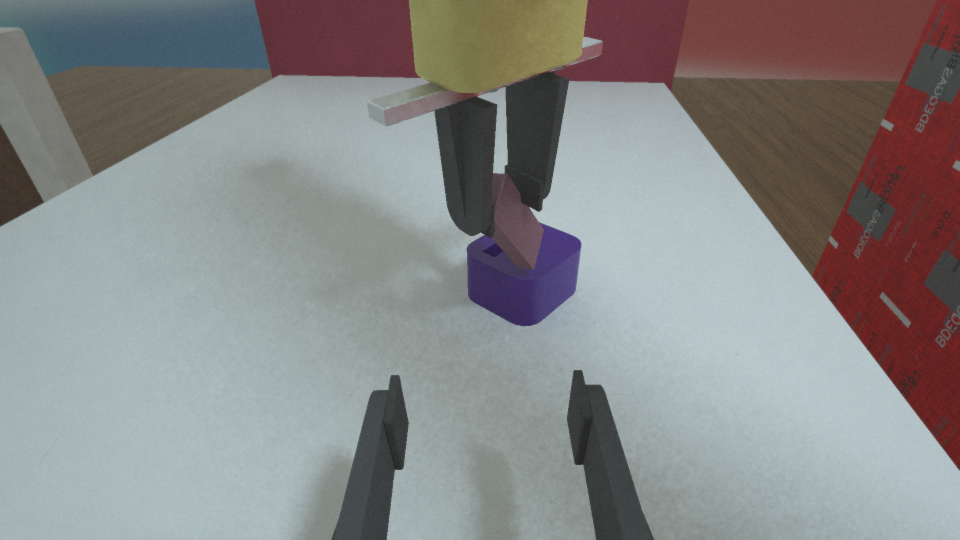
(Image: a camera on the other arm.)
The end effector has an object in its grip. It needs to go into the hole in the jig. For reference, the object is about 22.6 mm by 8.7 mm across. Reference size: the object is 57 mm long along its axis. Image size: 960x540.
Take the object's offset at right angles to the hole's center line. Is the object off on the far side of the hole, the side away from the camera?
No
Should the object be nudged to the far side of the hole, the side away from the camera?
Yes
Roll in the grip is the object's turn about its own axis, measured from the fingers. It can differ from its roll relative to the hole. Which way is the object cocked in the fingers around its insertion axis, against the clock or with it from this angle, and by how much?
Against the clock, 27°
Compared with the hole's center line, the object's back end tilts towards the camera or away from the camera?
towards
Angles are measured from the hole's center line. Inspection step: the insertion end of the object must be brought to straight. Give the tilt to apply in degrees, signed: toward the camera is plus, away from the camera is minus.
33°
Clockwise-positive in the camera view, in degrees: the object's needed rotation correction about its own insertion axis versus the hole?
18°
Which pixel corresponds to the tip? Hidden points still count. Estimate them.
(531, 249)
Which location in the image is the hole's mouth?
(501, 246)
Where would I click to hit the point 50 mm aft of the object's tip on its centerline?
(496, 203)
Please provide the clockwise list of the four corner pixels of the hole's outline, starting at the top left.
(482, 251), (507, 235), (520, 240), (494, 257)
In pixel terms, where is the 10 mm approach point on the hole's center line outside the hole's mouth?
(501, 230)
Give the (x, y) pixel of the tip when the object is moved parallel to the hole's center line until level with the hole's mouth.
(530, 267)
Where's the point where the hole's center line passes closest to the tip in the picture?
(501, 228)
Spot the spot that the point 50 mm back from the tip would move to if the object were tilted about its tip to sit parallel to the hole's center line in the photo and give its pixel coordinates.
(537, 158)
